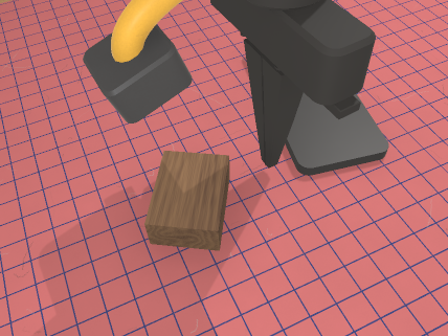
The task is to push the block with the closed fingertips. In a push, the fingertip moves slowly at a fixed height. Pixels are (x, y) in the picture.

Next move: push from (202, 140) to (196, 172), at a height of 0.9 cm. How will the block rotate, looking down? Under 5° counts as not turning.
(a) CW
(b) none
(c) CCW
b
